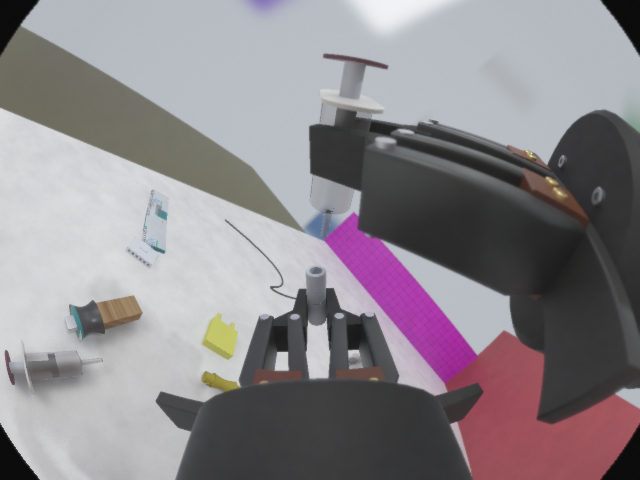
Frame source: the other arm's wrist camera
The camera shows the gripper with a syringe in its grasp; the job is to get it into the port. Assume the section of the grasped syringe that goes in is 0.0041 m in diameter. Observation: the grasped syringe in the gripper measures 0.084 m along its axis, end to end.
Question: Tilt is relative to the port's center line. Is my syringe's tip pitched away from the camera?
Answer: Yes.

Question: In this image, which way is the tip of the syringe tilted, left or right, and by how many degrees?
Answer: Left, 8 degrees

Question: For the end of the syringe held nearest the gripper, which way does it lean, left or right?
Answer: right

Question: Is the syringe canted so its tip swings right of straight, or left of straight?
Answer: Left

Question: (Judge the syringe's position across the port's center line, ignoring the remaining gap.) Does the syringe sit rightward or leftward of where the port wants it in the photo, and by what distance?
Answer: Rightward, 5 mm

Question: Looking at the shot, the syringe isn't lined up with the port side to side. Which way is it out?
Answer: Right

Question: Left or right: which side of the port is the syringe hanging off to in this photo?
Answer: right
